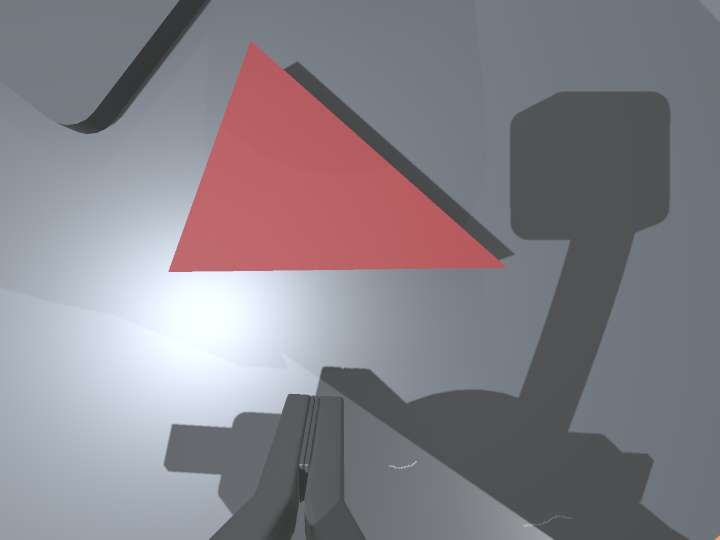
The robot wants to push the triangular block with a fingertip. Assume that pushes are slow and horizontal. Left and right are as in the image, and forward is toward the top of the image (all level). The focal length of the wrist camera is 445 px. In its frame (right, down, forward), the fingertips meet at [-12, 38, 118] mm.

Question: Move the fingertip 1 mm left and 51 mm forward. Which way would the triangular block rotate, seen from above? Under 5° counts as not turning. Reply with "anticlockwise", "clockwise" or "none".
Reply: none

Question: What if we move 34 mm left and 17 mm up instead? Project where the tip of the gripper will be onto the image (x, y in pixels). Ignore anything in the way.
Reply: [157, 440]

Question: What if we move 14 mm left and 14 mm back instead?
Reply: [261, 466]

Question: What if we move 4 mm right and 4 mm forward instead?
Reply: [331, 397]
